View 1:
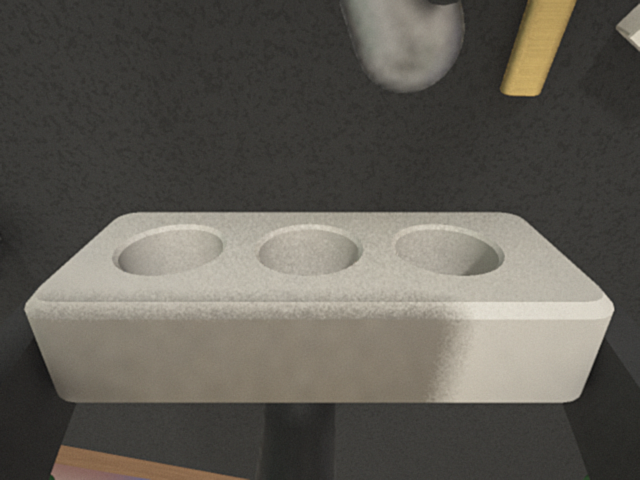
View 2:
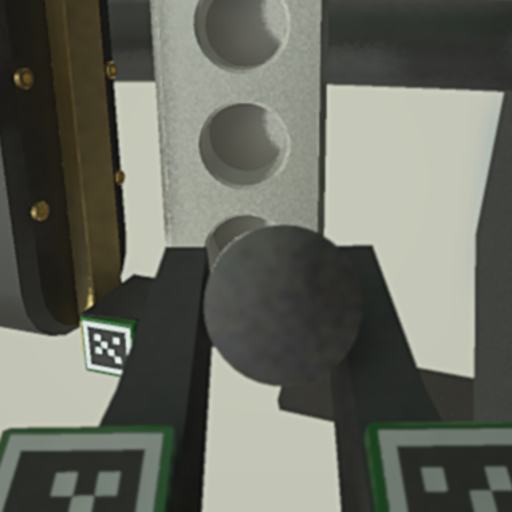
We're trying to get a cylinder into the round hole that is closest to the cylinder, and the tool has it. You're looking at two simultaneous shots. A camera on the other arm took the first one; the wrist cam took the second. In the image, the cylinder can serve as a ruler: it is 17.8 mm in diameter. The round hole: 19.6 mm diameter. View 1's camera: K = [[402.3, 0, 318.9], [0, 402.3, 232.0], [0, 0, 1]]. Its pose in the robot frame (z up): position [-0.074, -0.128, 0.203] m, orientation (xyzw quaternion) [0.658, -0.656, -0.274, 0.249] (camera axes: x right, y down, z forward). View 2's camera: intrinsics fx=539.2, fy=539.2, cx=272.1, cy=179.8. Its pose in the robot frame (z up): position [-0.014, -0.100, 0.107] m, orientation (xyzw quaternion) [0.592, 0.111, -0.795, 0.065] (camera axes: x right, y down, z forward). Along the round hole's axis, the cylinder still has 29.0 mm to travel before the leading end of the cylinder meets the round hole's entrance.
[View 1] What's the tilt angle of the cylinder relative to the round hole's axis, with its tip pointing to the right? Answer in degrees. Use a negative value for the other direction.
21

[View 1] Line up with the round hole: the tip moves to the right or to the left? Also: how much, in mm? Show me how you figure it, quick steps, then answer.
Tip at (421, 88), round hole at (446, 247)
Gap along the axis ≈ 29.0 mm
Pushed straight in, it lands at (406, 238)
Its miss has a component of 40.8 px to the left
Scale that way ≈ 5.16 px/mm
Offset = 40.8 / 5.16 = 7.9 mm
Answer: 7.9 mm right

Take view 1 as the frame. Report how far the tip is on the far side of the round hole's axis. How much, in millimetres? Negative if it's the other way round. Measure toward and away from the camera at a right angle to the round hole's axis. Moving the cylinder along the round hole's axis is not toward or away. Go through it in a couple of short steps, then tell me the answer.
View 1: tip at (421, 88), round hole at (446, 247)
View 2: tip at (259, 278), round hole at (246, 254)
Let g be the gap along the axis, d the offset away from view 1's camera, and s the offset to the right in view 1
s ≈ -7.9 mm
In view 1 it looks 26.4 mm out along the axis: 0.89 g + 0.45 d + 0.02 s = 26.4
In view 2 it looks 2.9 mm across the axis (right is positive): 0.98 d - 0.18 s = 2.9
Solving: g = 29.1 mm, d = 1.5 mm
Answer: 1.5
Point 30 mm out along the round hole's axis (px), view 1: (471, 85)
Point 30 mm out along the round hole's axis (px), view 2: (240, 315)
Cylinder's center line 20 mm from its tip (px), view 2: (268, 287)
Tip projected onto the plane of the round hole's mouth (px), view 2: (261, 226)
